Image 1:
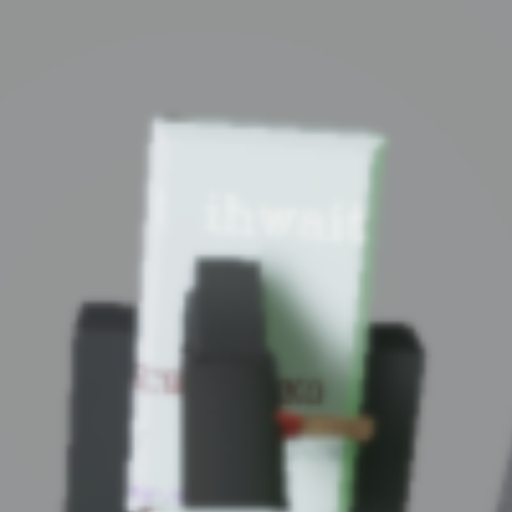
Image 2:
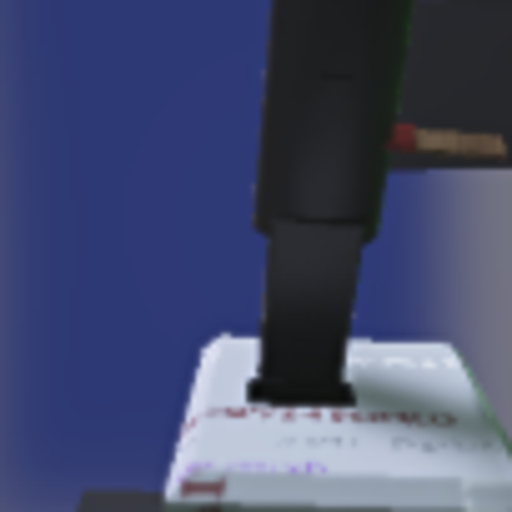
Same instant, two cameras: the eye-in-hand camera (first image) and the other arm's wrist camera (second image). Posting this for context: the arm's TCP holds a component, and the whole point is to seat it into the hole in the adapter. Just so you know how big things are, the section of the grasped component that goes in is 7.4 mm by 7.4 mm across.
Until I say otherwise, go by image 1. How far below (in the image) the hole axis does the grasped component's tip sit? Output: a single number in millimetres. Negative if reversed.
-6

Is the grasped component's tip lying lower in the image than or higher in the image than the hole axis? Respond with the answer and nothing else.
higher

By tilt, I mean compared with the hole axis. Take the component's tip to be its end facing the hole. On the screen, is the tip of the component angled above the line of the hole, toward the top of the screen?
Yes

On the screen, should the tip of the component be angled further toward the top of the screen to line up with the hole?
No
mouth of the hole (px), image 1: (222, 327)
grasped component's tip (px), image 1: (225, 282)
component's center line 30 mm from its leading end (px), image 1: (233, 473)
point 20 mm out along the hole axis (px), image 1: (223, 366)
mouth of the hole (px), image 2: (300, 393)
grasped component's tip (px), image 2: (300, 355)
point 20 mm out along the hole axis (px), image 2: (309, 156)
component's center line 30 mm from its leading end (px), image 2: (336, 55)
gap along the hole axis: 2 mm
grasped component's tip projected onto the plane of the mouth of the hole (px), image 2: (299, 376)
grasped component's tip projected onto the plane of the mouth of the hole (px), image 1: (225, 279)

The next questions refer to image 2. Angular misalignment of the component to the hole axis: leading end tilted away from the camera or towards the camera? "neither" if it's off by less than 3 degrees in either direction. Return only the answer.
away

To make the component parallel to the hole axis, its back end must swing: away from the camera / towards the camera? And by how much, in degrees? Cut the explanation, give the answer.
away, 28 degrees
